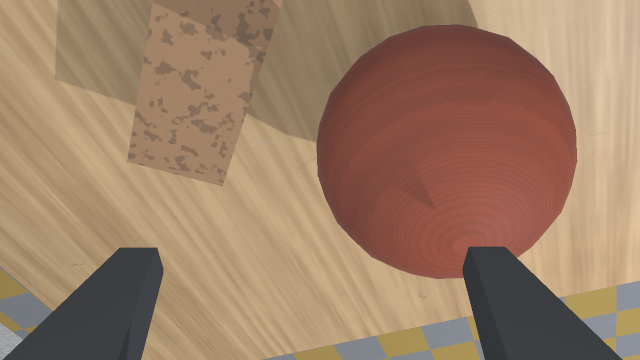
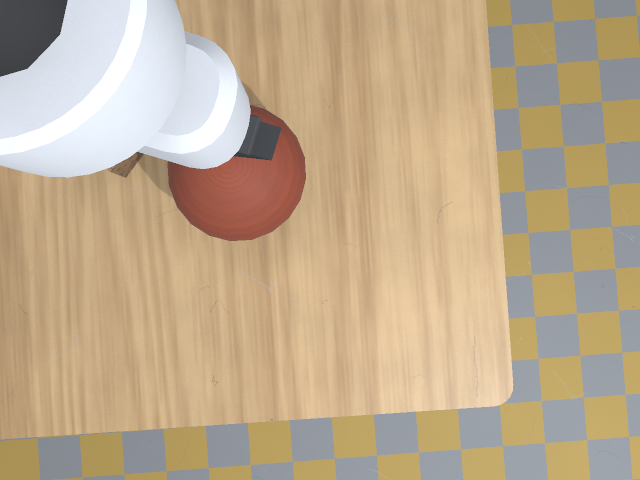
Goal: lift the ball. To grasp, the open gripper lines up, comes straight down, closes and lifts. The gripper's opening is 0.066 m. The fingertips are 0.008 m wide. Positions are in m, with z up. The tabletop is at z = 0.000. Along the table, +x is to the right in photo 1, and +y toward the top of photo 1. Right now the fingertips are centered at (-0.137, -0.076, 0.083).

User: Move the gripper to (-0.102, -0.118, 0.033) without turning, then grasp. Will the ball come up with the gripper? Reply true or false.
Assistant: false

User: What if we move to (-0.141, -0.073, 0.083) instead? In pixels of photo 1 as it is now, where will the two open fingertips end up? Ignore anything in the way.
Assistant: (136, 247) and (447, 247)

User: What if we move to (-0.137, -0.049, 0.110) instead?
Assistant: (77, 277) and (543, 276)

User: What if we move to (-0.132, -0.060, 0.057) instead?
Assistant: (194, 127) and (475, 128)

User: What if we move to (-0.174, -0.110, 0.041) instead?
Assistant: (93, 228) and (300, 228)
